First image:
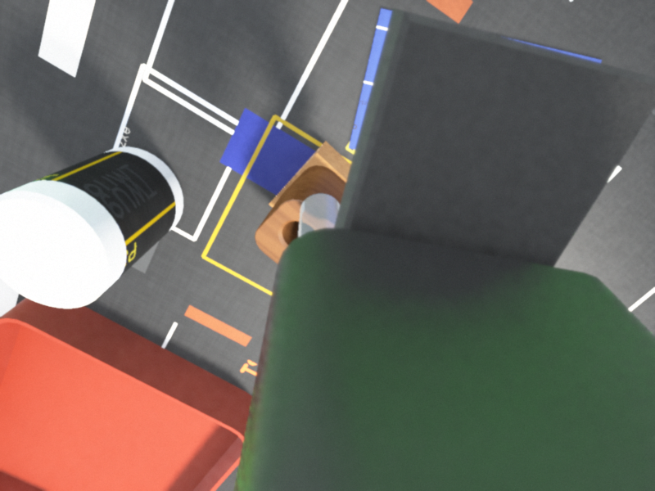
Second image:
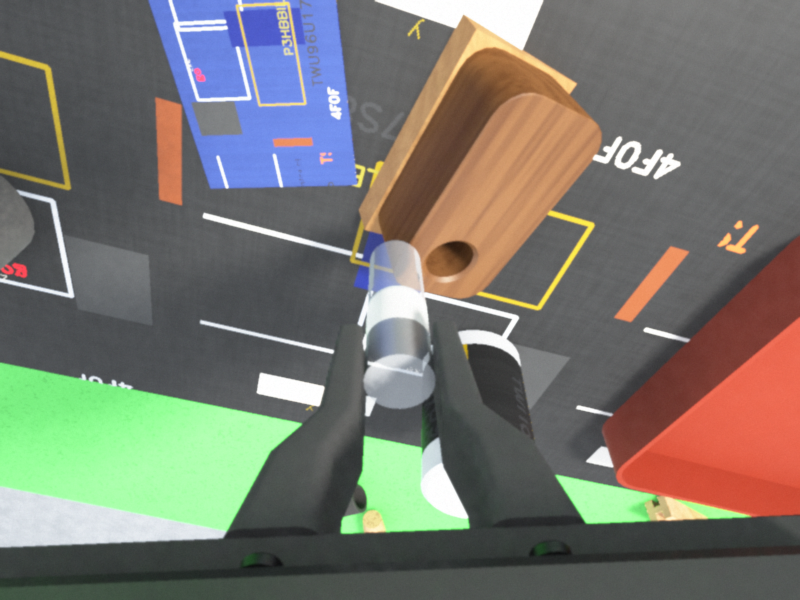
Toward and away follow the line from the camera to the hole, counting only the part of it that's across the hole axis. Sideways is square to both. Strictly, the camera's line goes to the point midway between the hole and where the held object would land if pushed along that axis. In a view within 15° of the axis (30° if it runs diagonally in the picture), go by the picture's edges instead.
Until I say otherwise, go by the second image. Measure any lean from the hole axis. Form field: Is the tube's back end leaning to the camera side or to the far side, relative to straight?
The back end leans 18° to the camera side.

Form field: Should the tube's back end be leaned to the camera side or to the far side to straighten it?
The back end should be leaned 18° to the far side.

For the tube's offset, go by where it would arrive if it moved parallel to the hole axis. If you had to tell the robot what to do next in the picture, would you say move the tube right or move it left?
I'd say move it right.

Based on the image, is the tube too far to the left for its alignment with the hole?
Yes

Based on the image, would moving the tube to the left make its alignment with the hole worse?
Yes

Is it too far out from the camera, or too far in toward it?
Too far in toward the camera, 11.2 mm.

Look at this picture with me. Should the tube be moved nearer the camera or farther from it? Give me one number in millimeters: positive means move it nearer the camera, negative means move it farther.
-11.2 mm

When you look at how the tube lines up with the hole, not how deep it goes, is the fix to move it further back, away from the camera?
Yes

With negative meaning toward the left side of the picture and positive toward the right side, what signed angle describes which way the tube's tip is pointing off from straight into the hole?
+5°

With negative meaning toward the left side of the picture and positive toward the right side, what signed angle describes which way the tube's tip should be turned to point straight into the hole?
-5°

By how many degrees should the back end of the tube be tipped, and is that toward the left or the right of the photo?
5°, toward the right.
